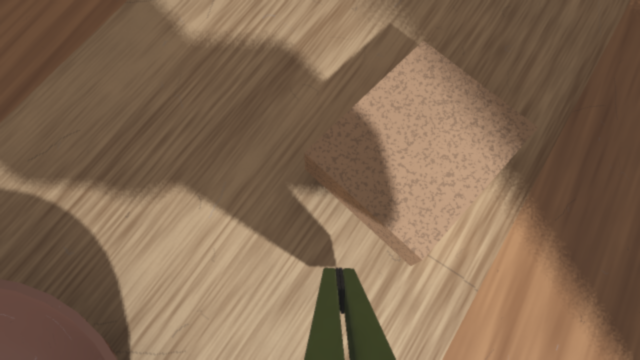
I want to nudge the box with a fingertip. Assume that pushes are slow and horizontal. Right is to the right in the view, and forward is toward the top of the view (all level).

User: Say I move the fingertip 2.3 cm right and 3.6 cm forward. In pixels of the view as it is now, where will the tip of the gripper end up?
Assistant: (387, 198)

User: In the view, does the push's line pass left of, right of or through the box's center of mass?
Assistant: Through it

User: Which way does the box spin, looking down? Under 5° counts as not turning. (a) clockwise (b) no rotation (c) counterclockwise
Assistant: b
